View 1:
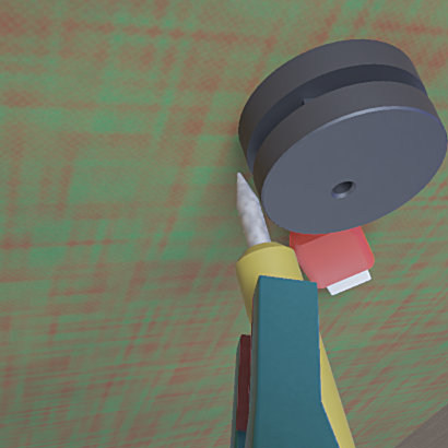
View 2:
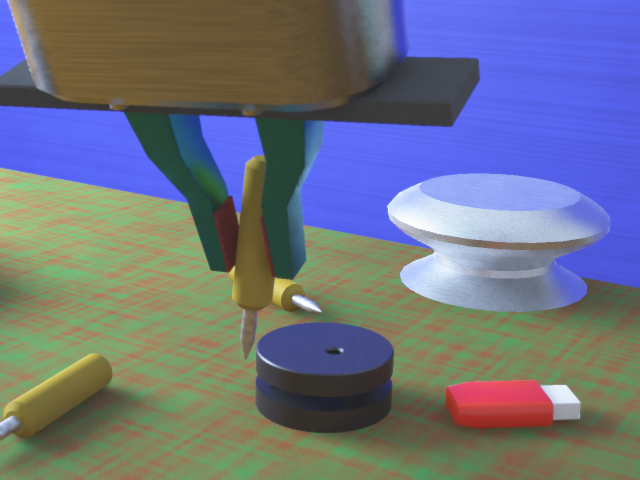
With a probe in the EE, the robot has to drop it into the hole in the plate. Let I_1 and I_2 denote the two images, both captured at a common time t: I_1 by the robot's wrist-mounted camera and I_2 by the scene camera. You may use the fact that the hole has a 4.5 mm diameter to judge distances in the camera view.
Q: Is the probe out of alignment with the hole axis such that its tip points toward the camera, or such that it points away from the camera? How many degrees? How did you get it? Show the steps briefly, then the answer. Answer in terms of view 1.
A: Tip at [238, 173]
10 mm back along its center line: [253, 222]
If it were straight, that would be at [254, 218]
The difference has a component of 3.0 px away from the camera
At about 3.09 px/mm, that's 3.0 / 3.09 = 1.0 mm
Its tail end leans asin(1.0 / 10) = 6° that way, so its tip points toward the camera
Final answer: 6 degrees toward

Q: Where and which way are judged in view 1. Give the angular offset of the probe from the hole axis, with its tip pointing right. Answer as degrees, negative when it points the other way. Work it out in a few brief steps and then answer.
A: Tip at [238, 173]
10 mm back along its center line: [253, 222]
If it were straight, that would be at [254, 218]
The difference has a component of 2.4 px left
At about 5.7 px/mm, that's 2.4 / 5.7 = 0.4 mm
Its tail end leans asin(0.4 / 10) = 2° that way, so its tip points right
Final answer: 2

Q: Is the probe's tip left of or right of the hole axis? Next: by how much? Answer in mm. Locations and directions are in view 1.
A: 17.9 mm left

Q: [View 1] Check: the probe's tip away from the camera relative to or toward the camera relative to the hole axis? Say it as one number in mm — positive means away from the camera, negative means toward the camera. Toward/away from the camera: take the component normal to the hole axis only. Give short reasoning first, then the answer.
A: View 1: tip at [238, 173], hole at [343, 189]
View 2: tip at [245, 359], hole at [334, 350]
Let g be the gap along the axis, d the offset away from view 1's camera, and s the offset to the right in view 1
s ≈ -17.9 mm
In view 1 it looks -9.9 mm out along the axis: 0.85 g + 0.53 d + 0.03 s = -9.9
In view 2 it looks -24.1 mm across the axis (right is positive): 1.0 d - 0.06 s = -24.1
Solving: g = 4.7 mm, d = -25.2 mm
Final answer: -25.2
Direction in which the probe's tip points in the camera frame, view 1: [-0.28, -0.91, 0.30]
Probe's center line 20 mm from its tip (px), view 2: [252, 291]
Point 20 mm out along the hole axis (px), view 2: [336, 285]
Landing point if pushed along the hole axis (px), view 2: [245, 375]
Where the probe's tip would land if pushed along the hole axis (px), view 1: [231, 153]

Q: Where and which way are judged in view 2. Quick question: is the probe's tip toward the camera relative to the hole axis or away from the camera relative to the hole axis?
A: Toward

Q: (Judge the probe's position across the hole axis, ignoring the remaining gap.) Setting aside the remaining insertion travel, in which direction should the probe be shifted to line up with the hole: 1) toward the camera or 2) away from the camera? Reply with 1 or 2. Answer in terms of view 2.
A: 2
